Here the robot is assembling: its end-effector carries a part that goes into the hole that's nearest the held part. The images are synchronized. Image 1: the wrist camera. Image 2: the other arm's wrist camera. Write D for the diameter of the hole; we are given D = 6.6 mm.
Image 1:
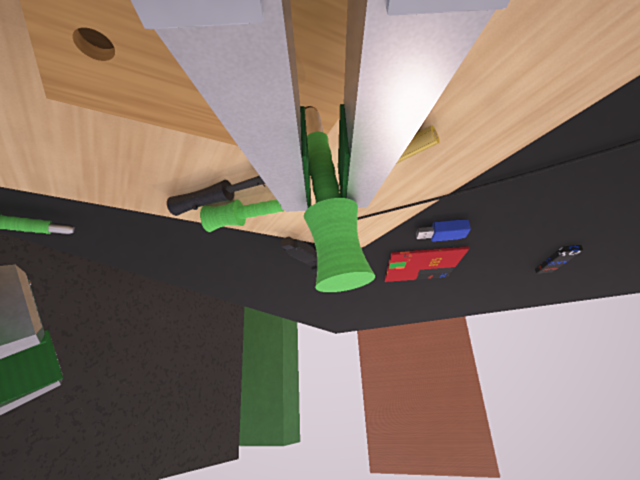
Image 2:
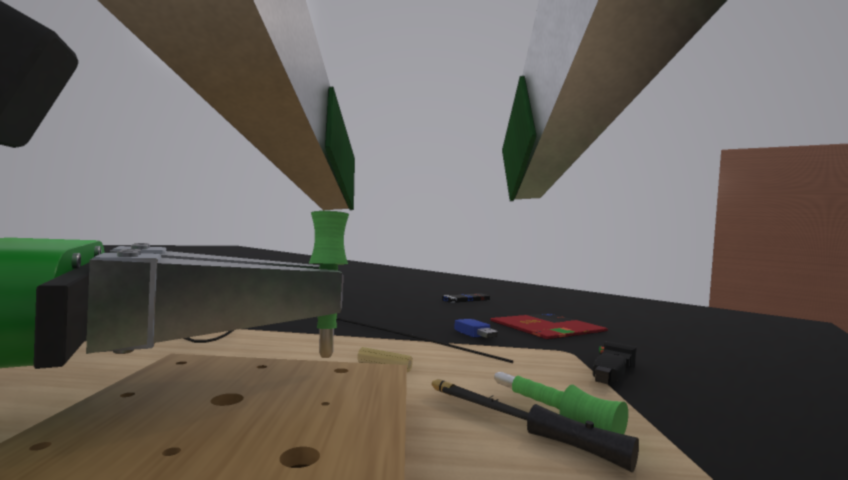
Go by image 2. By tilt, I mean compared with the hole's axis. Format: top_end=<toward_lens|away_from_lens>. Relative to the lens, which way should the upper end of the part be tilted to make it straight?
top_end=toward_lens
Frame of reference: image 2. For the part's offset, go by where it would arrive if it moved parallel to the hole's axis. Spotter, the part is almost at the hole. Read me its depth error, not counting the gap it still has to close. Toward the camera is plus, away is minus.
+2 mm
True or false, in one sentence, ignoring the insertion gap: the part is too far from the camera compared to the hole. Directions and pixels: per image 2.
False, it is not too far from the camera.
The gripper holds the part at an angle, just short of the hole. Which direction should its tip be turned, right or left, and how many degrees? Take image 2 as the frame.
Left, 2 degrees
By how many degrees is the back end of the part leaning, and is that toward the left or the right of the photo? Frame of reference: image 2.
2°, toward the left.
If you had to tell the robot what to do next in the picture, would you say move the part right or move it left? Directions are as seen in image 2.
I'd say move it right.
